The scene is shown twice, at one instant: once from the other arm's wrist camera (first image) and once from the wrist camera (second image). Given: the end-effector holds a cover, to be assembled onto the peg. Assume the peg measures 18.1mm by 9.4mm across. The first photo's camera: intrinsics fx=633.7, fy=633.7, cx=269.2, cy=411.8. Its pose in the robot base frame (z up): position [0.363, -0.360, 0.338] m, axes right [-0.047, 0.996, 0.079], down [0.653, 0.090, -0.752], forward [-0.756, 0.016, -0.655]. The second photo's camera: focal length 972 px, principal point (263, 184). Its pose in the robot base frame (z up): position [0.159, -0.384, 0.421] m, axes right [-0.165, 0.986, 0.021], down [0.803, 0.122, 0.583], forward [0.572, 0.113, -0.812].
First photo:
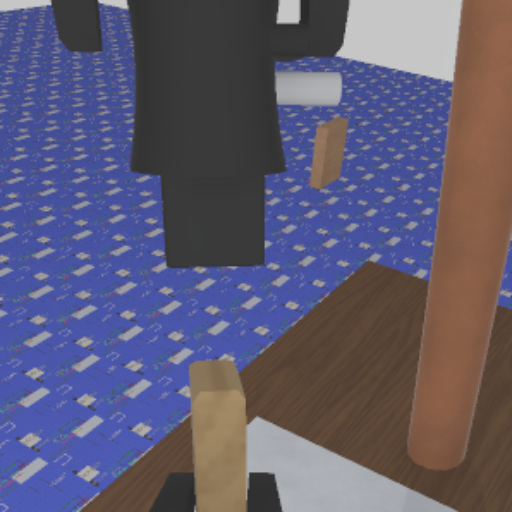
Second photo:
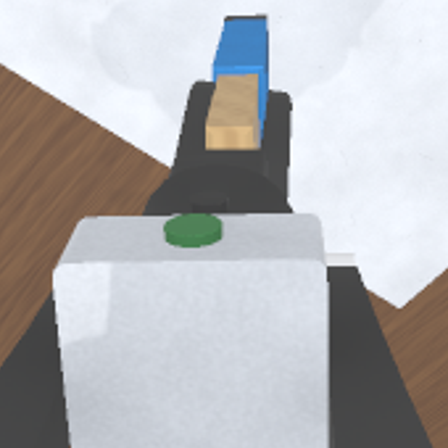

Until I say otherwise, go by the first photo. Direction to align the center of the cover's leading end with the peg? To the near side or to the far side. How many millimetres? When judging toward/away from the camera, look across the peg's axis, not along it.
near side, 0.2 mm

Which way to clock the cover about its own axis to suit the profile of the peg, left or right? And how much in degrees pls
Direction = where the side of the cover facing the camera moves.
0 degrees
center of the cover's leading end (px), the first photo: (210, 251)
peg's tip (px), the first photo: (215, 374)
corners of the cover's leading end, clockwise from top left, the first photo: (164, 239), (247, 237), (265, 265), (166, 268)
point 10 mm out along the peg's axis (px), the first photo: (213, 324)
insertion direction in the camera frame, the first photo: [-0.01, 0.90, 0.43]
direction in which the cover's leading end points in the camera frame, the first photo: [-0.01, 0.90, 0.44]
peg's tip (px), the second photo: (230, 172)
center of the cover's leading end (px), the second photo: (223, 214)
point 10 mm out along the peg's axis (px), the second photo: (228, 189)
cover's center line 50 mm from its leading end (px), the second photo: (202, 360)
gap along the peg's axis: 23.1 mm
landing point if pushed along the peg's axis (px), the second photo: (229, 171)
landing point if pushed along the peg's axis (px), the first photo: (214, 374)
